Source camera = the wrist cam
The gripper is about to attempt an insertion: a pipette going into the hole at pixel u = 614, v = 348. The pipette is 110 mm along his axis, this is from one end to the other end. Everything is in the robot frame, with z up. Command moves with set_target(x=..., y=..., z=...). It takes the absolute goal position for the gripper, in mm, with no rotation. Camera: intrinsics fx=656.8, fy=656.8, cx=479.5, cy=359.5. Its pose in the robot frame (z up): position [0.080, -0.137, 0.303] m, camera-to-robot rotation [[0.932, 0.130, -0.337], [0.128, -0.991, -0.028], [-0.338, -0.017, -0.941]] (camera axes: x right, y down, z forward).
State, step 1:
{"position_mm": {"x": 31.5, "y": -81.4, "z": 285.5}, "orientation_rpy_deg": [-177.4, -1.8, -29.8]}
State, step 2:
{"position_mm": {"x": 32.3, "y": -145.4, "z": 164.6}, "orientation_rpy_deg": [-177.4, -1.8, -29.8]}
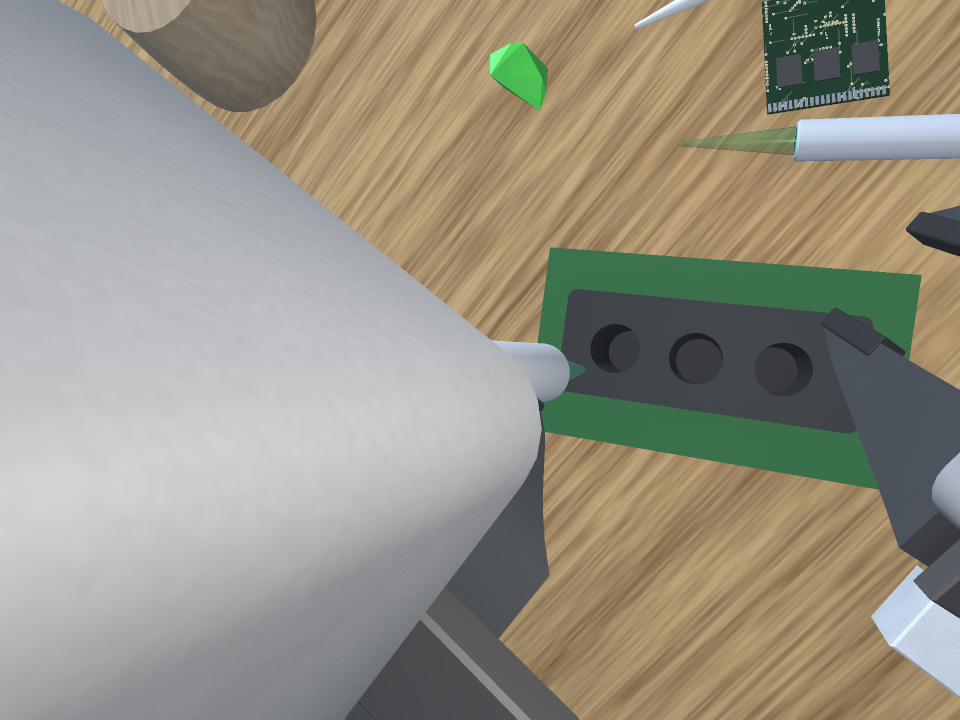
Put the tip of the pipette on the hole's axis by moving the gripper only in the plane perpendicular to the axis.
set_target(x=39.3, y=-136.6, z=164.6)
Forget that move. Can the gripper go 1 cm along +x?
set_target(x=42.3, y=-145.4, z=164.6)
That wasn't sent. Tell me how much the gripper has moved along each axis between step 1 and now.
{"x": 0.8, "y": -64.0, "z": -120.9}
